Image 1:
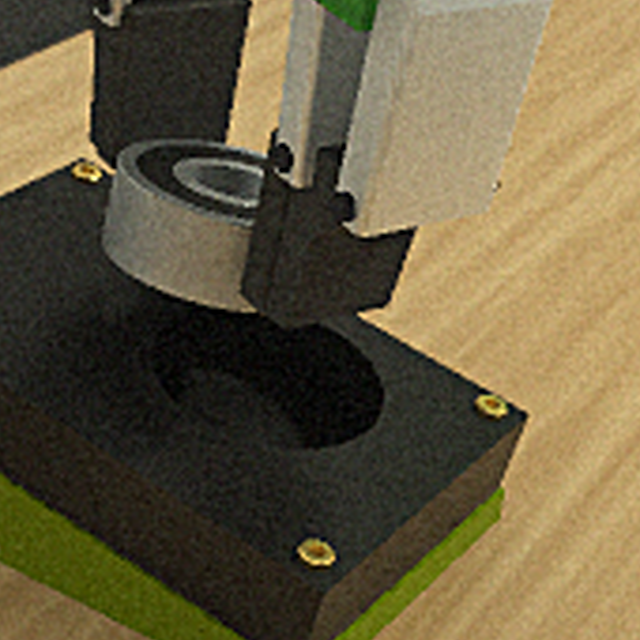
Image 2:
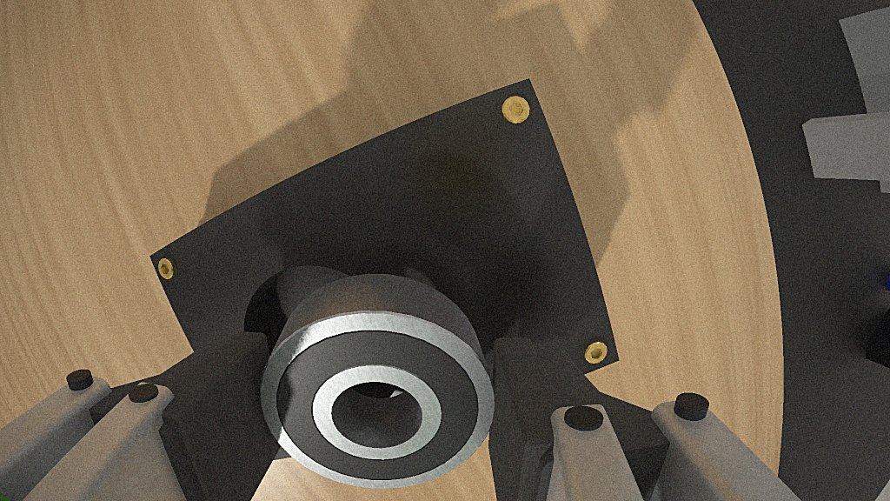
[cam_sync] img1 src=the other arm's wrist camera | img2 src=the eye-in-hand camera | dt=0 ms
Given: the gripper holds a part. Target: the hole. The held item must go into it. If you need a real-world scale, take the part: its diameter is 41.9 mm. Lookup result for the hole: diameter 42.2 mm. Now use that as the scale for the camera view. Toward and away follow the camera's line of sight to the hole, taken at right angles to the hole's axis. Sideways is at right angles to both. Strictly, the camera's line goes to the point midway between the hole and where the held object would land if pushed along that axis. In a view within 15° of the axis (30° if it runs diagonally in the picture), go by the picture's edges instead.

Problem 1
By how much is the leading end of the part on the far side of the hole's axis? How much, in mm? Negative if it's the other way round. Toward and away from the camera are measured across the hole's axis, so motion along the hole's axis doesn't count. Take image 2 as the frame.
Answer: -12
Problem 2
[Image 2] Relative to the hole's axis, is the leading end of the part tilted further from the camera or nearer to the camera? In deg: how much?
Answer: 1° nearer
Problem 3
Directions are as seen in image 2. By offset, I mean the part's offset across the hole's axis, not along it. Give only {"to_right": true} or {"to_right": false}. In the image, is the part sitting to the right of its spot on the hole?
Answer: {"to_right": true}
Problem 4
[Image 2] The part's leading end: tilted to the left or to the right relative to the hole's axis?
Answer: left
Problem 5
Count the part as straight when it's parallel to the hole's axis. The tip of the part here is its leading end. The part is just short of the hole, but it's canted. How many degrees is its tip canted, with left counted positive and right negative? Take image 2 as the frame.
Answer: +11°
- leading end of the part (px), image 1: (217, 261)
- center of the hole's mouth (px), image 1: (268, 372)
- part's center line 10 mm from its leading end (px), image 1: (230, 208)
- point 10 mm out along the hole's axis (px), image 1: (281, 327)
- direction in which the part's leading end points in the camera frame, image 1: [-0.21, 0.85, 0.48]
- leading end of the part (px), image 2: (379, 368)
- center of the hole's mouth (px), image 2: (318, 349)
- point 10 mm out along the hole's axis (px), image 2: (304, 368)
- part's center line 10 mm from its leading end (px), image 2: (377, 399)
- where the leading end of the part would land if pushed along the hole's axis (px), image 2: (389, 343)
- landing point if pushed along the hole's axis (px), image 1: (203, 318)
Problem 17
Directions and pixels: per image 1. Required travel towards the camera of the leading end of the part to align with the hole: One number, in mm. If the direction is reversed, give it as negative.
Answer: 12
